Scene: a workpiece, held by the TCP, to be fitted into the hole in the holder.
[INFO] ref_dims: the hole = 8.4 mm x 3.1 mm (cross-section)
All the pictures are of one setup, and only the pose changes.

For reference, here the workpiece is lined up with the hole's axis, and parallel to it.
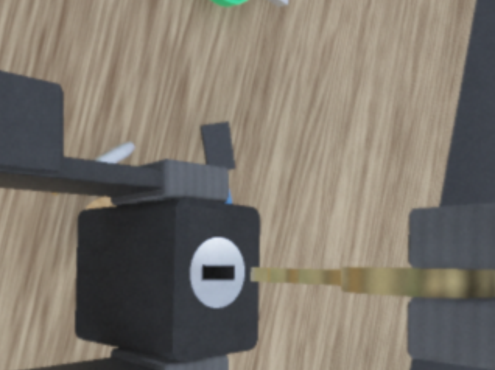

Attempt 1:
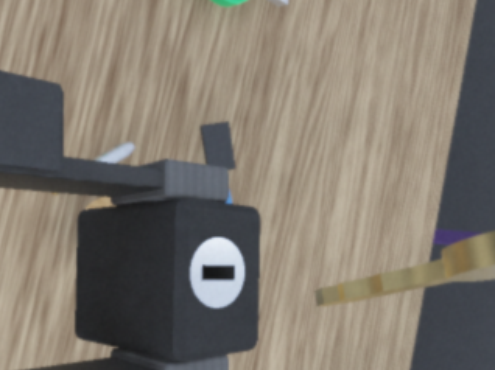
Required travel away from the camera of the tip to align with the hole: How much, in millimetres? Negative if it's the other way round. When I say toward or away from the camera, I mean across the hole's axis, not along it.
+2.7
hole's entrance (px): (218, 272)

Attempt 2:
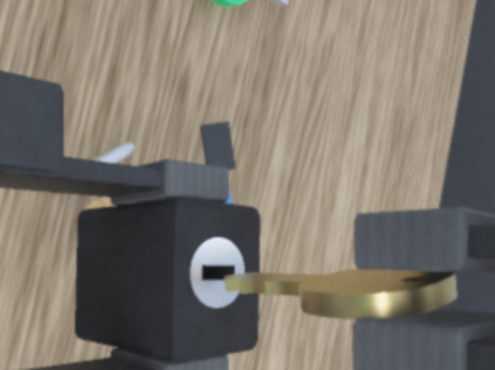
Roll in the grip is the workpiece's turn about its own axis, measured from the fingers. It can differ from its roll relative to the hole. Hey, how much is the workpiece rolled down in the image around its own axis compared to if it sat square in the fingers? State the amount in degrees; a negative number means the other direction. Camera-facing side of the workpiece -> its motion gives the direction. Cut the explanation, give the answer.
+10
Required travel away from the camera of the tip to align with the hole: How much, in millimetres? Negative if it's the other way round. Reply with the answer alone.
-0.3
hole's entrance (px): (218, 272)

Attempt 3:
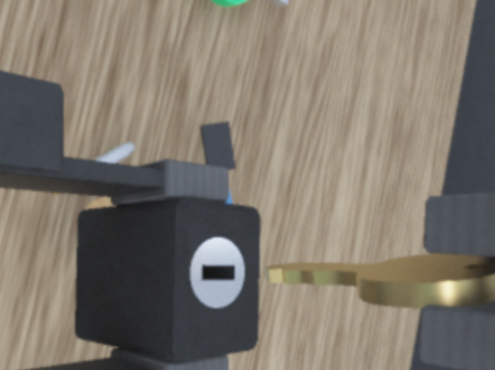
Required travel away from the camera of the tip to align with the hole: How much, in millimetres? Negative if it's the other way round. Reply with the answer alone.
-3.7
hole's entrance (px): (218, 272)

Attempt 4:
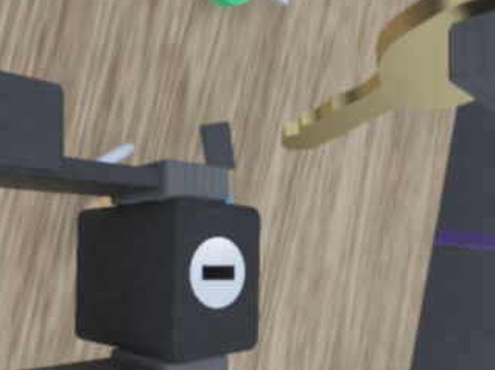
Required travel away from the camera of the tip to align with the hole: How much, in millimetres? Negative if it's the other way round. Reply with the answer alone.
-5.0
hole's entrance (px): (218, 272)

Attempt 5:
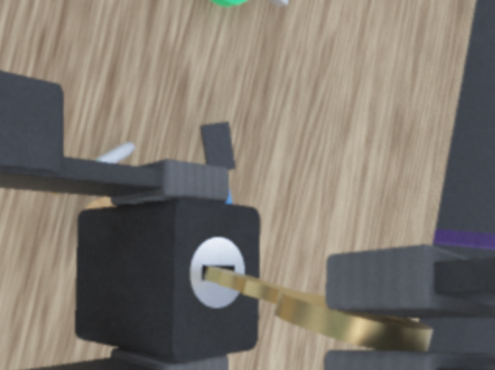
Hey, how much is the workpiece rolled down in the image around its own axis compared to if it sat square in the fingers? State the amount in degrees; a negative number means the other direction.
0
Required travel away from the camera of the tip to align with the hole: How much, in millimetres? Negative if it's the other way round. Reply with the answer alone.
+3.0
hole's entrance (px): (218, 272)
